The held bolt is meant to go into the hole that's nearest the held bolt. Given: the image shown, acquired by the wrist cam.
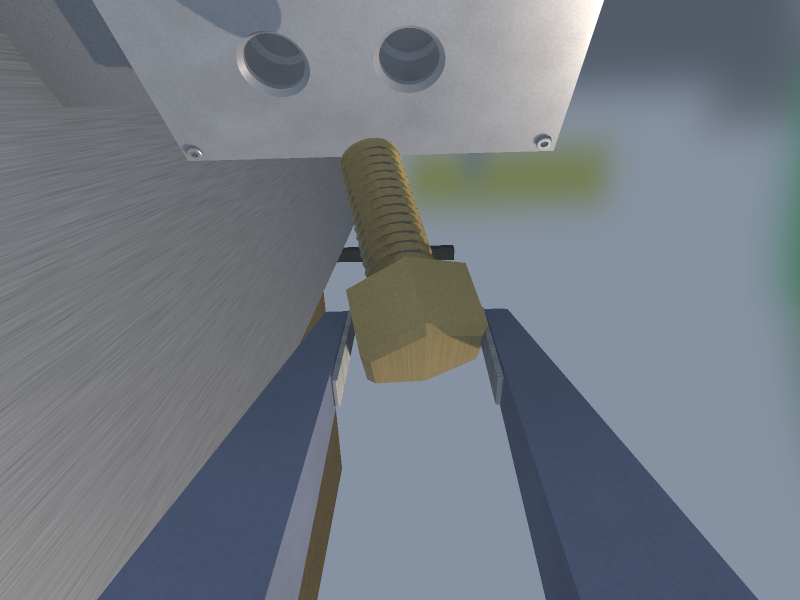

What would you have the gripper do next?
Tilt the held bolt's back end 14° to the left, pivoting on its leading end. Shift the held bolt 12.7 mm to the right and 7.3 mm toward the viewer. Then slide it straight in.
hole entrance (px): [409, 61]
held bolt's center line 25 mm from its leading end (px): [386, 221]
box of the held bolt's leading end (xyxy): [341, 138, 396, 181]
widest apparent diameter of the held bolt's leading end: 56 px
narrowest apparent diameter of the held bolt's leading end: 42 px
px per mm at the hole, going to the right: 2.9
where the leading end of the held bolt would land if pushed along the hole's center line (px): [373, 79]
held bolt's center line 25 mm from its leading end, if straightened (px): [366, 223]
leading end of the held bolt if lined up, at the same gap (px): [410, 144]
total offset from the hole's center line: 14.6 mm
